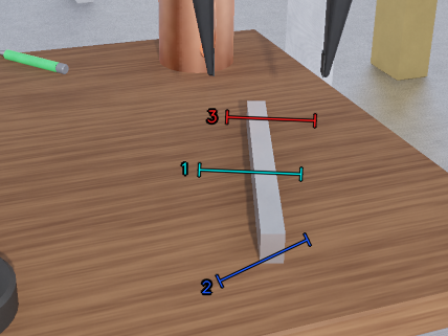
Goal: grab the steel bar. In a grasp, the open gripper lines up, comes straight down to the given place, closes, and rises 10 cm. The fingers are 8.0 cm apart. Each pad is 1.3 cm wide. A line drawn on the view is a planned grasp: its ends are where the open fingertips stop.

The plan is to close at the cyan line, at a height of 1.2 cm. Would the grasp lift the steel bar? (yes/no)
yes
